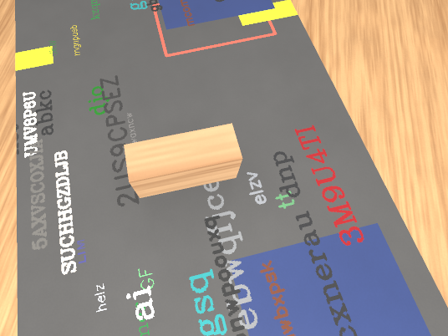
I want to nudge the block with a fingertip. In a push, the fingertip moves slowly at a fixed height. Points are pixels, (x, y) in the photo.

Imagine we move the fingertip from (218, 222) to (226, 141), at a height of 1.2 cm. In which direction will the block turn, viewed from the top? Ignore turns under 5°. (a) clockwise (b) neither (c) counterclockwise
c
